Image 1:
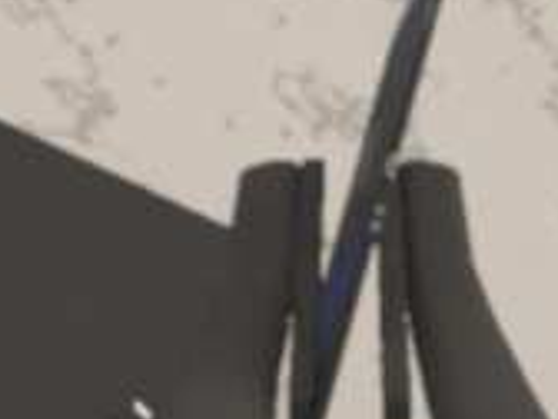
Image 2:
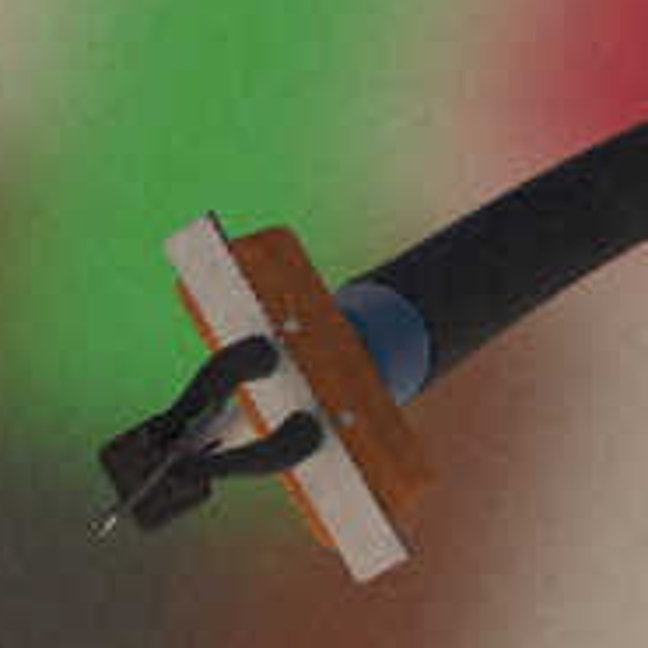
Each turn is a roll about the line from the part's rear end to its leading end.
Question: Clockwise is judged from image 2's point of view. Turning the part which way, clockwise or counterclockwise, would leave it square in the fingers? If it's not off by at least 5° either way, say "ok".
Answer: Clockwise
